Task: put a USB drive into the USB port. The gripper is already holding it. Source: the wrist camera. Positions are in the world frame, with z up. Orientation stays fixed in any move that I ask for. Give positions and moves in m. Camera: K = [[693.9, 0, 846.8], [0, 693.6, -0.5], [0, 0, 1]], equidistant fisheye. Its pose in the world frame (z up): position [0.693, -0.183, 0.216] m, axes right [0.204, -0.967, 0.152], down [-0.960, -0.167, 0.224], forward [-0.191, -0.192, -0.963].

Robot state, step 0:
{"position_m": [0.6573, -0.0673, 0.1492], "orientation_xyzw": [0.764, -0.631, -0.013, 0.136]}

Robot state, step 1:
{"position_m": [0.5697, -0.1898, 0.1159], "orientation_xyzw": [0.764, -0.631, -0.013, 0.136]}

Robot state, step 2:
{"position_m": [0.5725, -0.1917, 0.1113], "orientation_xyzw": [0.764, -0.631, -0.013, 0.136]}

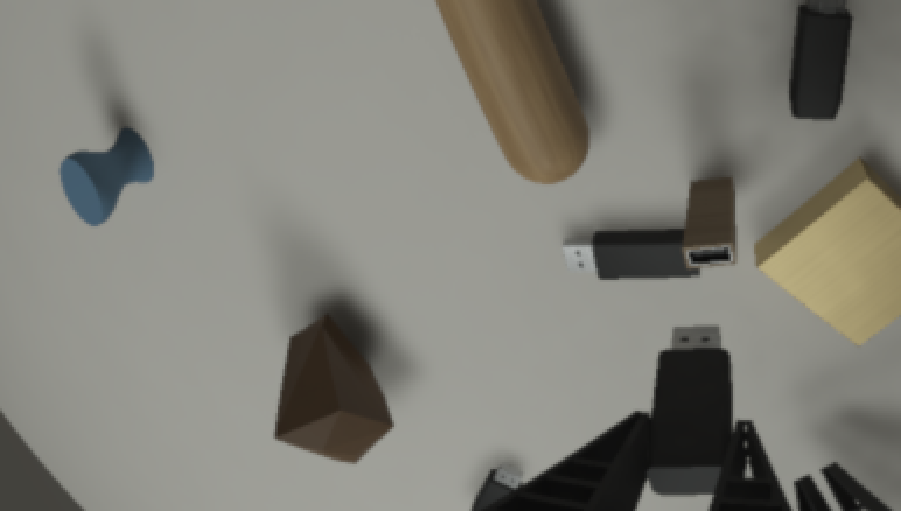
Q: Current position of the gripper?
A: [0.5725, -0.1917, 0.1113]
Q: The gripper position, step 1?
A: [0.5697, -0.1898, 0.1159]
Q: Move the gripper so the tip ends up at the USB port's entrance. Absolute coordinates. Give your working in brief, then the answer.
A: Now at [0.5725, -0.1917, 0.1113]
Move by [0.0001, -0.0026, -0.0365]
x: 0.5725 + 0.0001 = 0.5726
y: -0.1917 - 0.0026 = -0.1943
z: 0.1113 - 0.0365 = 0.0748
Answer: [0.5726, -0.1943, 0.0748]
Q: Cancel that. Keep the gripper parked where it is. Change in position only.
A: [0.0000, 0.0000, 0.0000]
